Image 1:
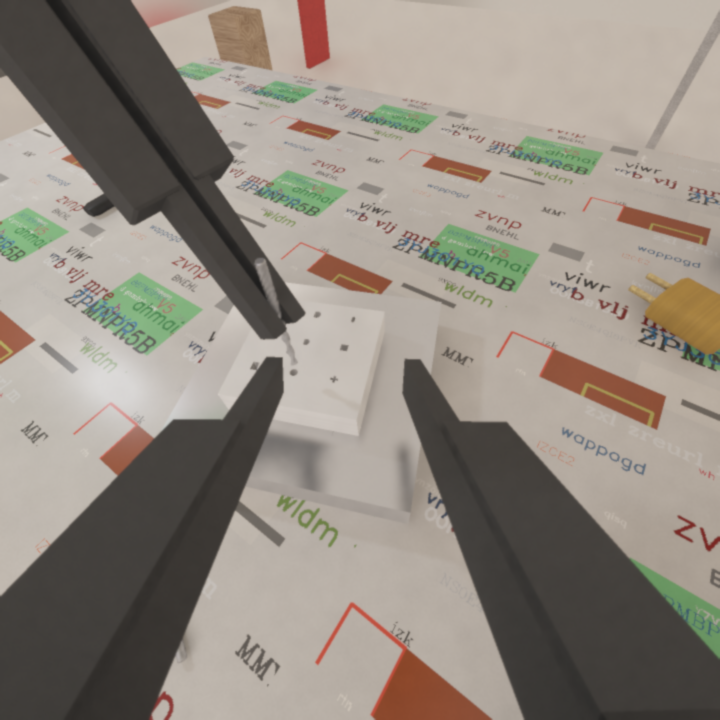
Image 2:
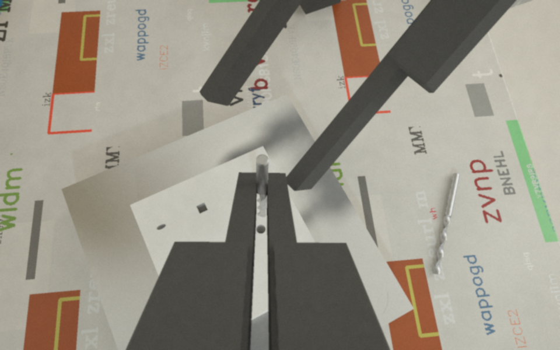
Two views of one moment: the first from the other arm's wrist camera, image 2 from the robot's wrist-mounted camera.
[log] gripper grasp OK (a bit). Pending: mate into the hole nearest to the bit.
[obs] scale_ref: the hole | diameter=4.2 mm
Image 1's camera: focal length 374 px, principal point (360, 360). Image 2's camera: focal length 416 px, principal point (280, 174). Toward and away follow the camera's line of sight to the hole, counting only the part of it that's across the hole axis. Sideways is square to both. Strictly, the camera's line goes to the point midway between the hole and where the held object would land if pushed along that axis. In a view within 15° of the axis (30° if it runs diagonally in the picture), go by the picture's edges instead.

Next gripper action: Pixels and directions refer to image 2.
Move the bit 3.6 mm down in the image. Then push it straight in.
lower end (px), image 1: (294, 363)
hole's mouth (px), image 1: (293, 372)
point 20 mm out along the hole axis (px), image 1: (285, 347)
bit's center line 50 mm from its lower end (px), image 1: (267, 283)
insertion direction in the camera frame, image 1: [0.05, 0.58, 0.81]
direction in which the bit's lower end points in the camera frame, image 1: [0.05, 0.58, 0.81]
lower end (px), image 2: (261, 214)
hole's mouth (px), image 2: (260, 229)
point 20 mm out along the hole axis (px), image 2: (261, 217)
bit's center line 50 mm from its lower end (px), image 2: (262, 172)
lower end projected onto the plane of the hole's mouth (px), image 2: (261, 221)
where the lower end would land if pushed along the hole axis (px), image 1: (298, 376)
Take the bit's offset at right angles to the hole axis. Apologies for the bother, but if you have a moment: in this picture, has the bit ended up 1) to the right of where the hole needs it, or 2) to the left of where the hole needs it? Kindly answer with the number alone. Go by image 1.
1
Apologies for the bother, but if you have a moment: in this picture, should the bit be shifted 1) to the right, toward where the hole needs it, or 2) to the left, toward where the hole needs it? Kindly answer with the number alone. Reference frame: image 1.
2
